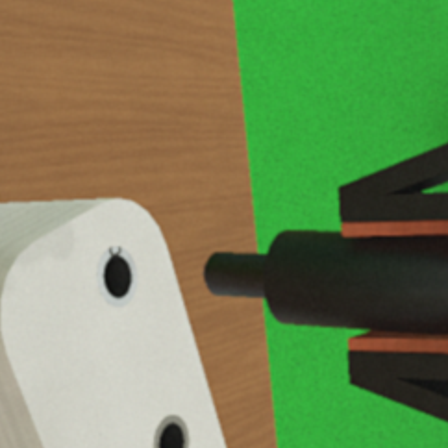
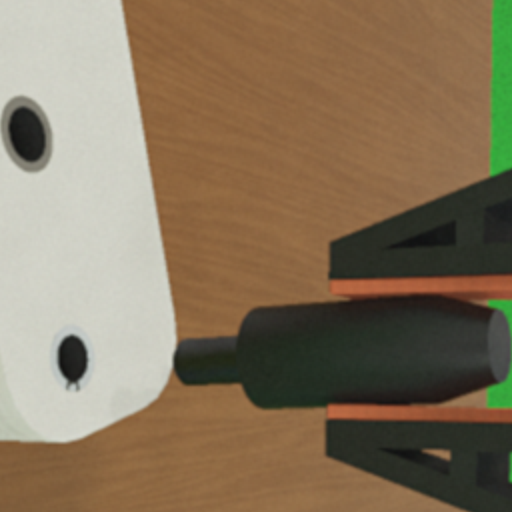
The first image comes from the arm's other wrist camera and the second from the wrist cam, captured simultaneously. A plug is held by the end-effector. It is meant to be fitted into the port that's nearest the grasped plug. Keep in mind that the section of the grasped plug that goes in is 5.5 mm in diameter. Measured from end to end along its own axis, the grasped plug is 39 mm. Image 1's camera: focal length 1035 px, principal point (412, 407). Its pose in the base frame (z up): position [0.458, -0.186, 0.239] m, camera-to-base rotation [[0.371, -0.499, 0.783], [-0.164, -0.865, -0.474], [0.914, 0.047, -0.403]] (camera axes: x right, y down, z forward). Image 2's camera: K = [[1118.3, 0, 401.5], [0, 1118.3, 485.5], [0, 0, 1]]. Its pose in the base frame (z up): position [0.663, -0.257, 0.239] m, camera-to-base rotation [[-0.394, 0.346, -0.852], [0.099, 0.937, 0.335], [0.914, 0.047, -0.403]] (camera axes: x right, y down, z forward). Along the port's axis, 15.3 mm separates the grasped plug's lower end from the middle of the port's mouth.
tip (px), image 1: (211, 273)
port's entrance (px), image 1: (117, 276)
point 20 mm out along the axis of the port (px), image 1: (246, 276)
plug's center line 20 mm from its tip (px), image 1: (354, 280)
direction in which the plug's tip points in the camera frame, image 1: [-0.92, -0.09, 0.39]
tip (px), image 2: (181, 362)
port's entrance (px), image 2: (72, 358)
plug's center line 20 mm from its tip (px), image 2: (335, 354)
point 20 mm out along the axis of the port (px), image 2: (212, 358)
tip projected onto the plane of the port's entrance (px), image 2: (76, 362)
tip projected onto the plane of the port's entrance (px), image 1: (114, 274)
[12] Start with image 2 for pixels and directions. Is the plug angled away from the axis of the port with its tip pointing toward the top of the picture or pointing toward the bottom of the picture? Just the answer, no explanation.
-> down
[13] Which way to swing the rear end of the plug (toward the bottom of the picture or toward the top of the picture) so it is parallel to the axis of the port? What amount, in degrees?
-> 2.7° down
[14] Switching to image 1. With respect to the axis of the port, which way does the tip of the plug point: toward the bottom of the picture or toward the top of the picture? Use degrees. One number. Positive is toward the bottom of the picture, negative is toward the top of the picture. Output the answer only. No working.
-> -2.6
